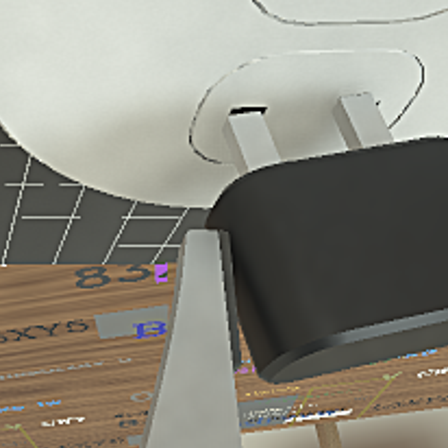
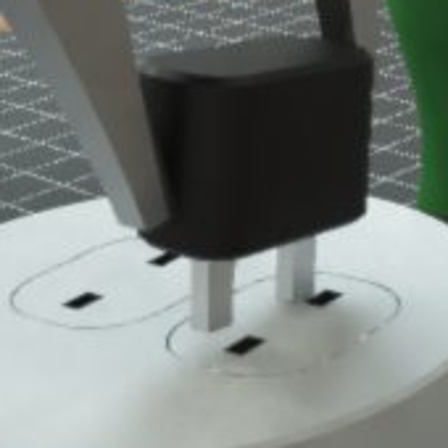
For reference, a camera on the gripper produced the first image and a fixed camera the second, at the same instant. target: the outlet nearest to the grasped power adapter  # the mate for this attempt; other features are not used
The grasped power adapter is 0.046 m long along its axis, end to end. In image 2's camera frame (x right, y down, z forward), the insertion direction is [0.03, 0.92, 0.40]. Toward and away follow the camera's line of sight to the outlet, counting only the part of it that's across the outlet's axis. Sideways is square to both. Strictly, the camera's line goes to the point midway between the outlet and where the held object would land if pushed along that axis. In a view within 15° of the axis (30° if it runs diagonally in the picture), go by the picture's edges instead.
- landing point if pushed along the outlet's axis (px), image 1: (292, 99)
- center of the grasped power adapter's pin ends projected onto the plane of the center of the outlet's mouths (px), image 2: (255, 323)
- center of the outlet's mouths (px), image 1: (302, 112)
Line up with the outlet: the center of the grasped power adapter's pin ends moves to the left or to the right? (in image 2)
right
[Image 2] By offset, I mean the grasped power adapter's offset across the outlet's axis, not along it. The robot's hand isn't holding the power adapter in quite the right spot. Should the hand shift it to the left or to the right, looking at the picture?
It should shift it to the right.
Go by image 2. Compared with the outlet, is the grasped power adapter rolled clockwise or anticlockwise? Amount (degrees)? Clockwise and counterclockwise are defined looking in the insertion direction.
clockwise, 0.6 deg
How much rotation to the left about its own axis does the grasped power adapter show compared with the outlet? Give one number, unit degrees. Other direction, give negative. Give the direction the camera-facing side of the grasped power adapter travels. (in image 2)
0.6
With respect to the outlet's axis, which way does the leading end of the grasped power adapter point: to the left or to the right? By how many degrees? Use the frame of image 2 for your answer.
left, 7.2 deg
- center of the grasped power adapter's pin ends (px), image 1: (295, 109)
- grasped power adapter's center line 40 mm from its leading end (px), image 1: (382, 308)
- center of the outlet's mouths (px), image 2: (285, 321)
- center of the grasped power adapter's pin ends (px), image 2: (254, 312)
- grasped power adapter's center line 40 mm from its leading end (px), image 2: (260, 92)
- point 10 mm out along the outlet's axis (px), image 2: (280, 270)
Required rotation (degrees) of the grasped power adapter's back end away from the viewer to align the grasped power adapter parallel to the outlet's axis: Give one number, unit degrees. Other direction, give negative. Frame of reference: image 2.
-4.8
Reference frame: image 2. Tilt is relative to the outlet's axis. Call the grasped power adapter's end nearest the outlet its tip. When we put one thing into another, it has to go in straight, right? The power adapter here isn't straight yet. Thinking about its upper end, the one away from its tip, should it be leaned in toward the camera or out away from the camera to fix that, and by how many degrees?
In toward the camera, 4.8 degrees.
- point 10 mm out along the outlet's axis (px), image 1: (315, 156)
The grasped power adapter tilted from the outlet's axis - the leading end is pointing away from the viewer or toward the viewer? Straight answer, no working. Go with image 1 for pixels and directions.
toward
